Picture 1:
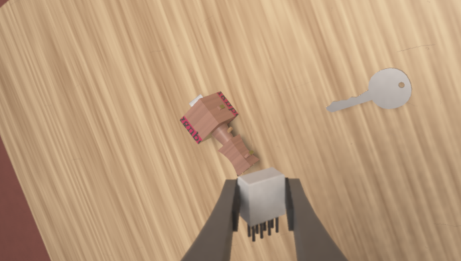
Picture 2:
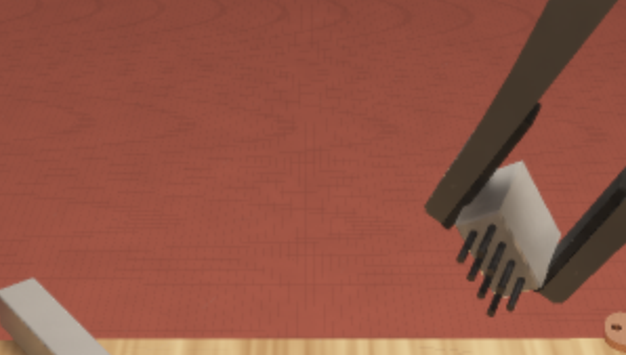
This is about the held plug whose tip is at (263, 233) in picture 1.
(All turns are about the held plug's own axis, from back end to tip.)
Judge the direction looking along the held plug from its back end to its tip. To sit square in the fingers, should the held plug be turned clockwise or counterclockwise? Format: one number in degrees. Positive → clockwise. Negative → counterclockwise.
30
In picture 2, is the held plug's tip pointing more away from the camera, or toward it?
Toward
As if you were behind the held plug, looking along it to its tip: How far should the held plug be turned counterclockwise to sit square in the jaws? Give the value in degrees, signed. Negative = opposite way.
-30
